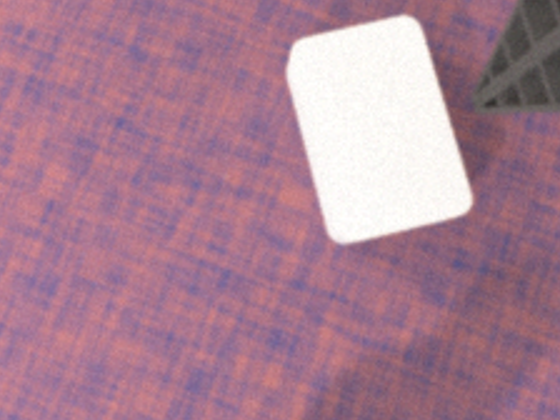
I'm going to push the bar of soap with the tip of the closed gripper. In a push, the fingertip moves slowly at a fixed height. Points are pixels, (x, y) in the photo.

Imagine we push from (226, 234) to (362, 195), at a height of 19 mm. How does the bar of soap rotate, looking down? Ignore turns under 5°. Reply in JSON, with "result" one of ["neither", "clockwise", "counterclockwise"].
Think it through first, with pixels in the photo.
In the photo, it goes mostly right.
The center of mass is at (373, 131). Projected to the push's height, it's at (376, 128).
The push's line passes below the center of mass.
Pushing right, below the center of mass, turns it counterclockwise.
Answer: {"result": "counterclockwise"}
